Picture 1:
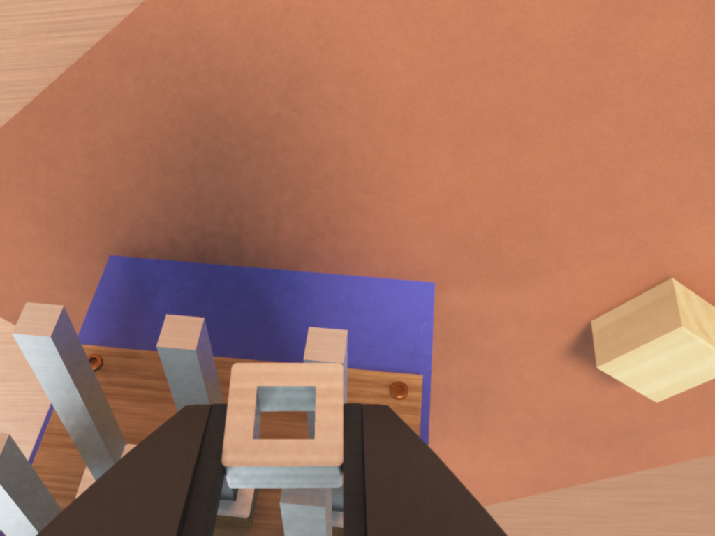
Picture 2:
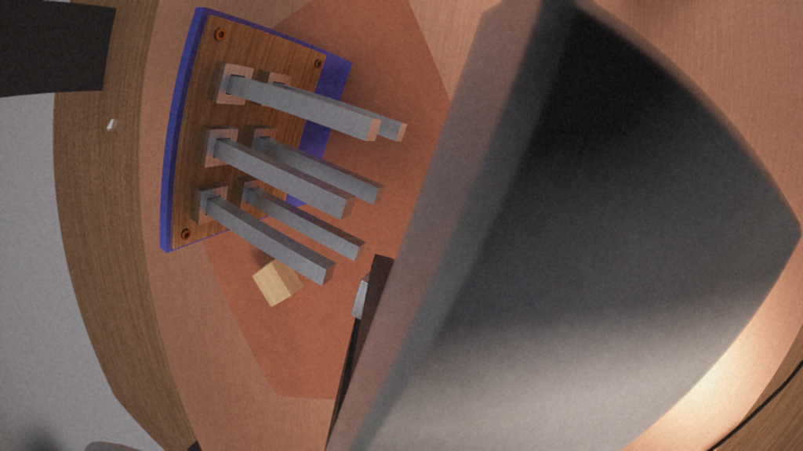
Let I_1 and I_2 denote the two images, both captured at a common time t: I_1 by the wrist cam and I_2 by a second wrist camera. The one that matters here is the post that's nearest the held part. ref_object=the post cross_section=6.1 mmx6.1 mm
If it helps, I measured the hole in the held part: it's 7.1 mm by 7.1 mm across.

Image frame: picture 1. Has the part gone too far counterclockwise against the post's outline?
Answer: Yes

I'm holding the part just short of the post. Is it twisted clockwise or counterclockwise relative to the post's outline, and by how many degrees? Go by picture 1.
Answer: Counterclockwise, 6 degrees.

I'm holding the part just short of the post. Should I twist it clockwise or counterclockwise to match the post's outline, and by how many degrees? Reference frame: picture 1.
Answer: Clockwise, 6 degrees.

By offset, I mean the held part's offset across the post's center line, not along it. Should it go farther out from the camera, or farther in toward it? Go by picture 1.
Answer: Farther in toward the camera, 0.9 mm.

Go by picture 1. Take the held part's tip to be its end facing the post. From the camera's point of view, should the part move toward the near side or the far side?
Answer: Toward the near side.

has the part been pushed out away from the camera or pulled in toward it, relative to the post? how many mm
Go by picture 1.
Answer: pushed out away from the camera, 0.9 mm

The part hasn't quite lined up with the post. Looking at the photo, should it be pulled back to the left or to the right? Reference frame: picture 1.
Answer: It should be pulled back to the right.

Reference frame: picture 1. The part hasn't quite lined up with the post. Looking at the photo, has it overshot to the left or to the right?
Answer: It has overshot to the left.

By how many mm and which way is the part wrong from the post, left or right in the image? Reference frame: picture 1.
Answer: 1.7 mm left
